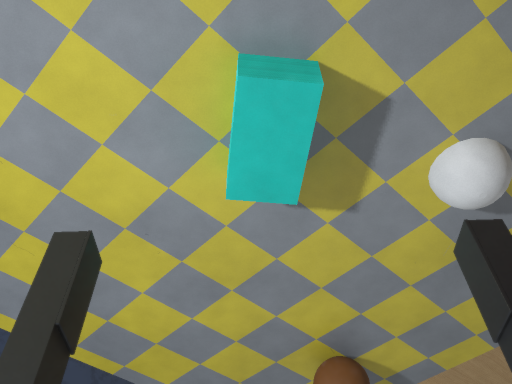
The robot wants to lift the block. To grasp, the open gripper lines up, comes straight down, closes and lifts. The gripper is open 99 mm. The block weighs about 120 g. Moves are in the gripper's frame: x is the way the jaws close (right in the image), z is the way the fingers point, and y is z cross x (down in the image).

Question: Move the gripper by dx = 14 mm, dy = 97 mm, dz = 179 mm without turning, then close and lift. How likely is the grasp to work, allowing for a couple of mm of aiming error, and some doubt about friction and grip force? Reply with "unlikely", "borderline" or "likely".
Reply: likely
